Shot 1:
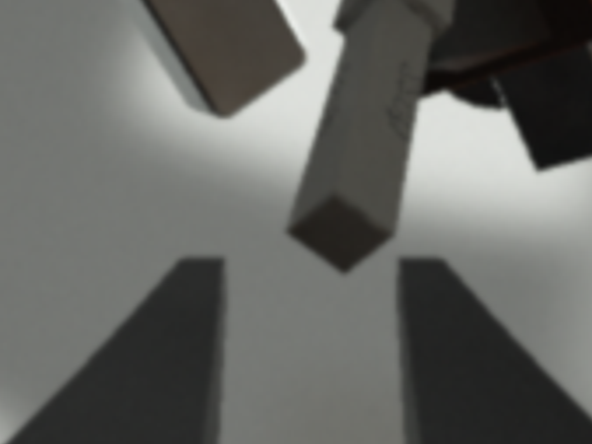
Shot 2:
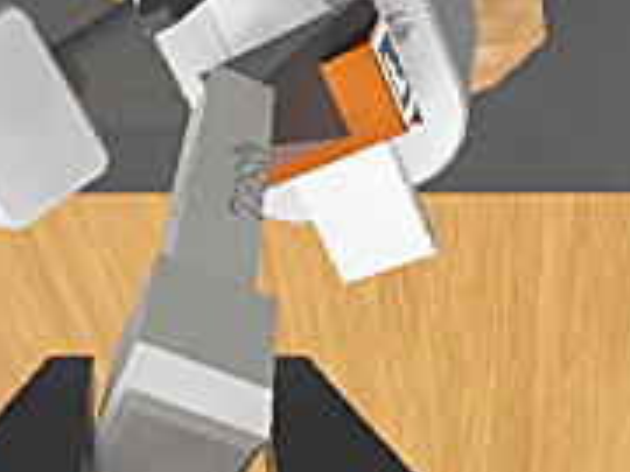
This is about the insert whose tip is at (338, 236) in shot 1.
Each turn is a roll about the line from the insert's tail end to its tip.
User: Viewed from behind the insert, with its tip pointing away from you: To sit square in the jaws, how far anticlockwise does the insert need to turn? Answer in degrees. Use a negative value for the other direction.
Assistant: 21
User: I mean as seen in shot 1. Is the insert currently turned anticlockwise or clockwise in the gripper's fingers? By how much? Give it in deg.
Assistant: anticlockwise, 21 degrees
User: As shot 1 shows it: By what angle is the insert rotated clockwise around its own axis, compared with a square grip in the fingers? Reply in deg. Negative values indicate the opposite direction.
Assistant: -21
